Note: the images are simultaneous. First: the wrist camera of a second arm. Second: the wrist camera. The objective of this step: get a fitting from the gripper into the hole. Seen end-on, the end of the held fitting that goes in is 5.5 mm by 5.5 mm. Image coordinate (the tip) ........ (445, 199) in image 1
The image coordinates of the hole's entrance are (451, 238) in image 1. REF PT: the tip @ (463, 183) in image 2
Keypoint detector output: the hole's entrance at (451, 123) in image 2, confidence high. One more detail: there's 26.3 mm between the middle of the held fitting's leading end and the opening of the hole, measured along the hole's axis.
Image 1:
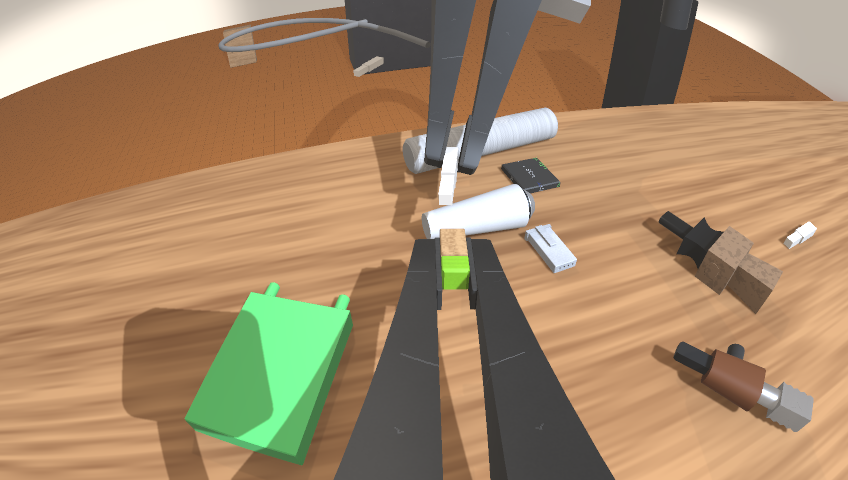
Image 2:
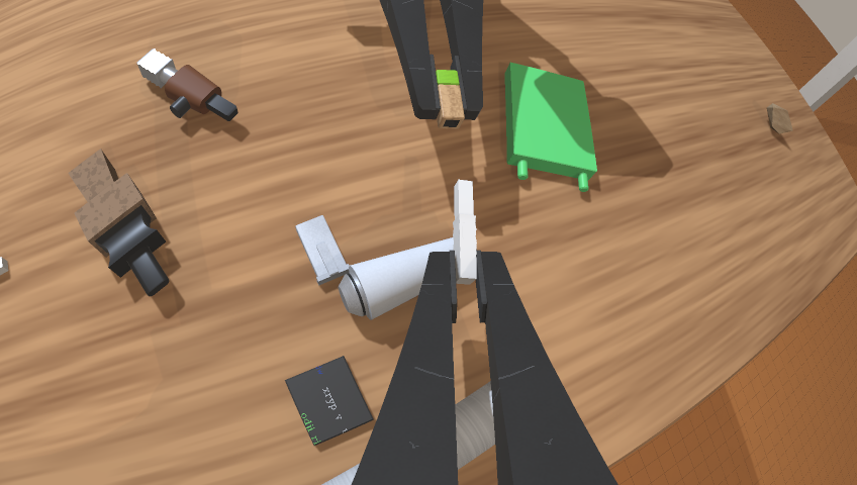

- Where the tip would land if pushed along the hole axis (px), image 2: (454, 122)
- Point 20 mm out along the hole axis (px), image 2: (457, 168)
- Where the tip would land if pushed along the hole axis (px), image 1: (448, 236)
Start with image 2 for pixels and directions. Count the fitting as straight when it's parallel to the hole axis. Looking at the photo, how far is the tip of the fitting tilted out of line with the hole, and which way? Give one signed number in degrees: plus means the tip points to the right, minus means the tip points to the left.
5.2°
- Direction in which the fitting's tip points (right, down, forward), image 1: [-0.13, 0.65, -0.75]
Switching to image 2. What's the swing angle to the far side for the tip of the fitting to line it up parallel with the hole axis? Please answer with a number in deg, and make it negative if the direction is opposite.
-7.3
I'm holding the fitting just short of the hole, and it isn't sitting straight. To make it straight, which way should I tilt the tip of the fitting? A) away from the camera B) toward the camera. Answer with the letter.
B
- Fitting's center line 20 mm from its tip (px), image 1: (449, 173)
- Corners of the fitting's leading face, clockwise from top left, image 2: (458, 179), (472, 181), (467, 187), (454, 186)
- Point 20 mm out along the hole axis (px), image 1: (449, 209)
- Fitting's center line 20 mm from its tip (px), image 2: (464, 232)
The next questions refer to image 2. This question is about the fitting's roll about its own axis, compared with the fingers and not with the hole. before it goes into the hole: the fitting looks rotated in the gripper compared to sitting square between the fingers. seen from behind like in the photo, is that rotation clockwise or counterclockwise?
clockwise
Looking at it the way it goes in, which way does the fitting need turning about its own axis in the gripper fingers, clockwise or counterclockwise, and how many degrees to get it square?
14.6° counterclockwise
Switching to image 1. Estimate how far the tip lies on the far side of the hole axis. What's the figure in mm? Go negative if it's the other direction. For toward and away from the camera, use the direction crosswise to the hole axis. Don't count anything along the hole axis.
-0.7
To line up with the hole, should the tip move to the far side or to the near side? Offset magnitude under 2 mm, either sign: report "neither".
neither
